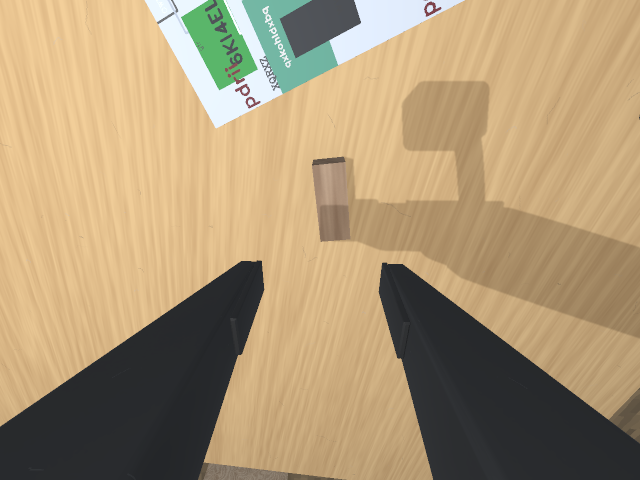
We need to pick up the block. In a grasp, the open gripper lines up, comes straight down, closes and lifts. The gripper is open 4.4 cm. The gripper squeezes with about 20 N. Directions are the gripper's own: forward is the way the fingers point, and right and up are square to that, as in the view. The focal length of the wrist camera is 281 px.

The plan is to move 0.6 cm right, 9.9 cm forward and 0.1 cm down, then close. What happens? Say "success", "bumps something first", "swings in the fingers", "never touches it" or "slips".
success

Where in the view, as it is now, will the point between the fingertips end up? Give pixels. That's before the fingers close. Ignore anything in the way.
[332, 200]

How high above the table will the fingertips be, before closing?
1.6 cm
